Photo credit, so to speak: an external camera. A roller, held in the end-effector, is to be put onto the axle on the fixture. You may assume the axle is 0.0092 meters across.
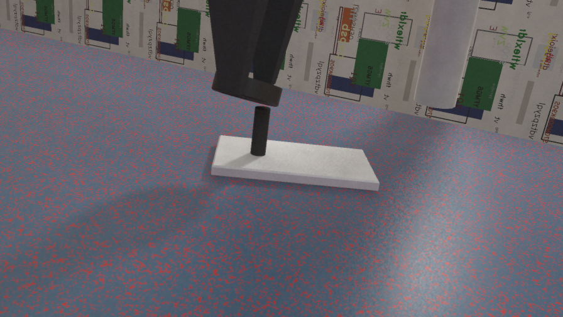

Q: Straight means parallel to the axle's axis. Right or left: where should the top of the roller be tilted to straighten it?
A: left

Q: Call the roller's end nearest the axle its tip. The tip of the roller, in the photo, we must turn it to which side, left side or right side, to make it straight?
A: right

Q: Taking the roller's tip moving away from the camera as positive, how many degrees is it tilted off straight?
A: -17°

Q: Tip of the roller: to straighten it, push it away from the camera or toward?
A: Away

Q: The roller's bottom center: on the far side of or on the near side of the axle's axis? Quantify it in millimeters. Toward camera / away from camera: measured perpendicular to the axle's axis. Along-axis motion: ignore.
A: 9.9 mm to the near side

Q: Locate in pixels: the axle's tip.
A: [262, 108]

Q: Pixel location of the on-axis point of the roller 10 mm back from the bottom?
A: [249, 81]

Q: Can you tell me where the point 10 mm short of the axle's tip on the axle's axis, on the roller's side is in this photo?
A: [264, 91]

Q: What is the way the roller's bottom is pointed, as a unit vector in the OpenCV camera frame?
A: [-0.26, 0.97, 0.05]

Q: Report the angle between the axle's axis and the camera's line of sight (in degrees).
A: 75

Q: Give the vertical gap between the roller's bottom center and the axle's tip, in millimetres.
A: 7.2

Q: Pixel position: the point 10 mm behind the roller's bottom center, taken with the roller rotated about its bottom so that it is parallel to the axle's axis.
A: [246, 81]

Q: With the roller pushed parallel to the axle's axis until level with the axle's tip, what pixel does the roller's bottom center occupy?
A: [243, 110]
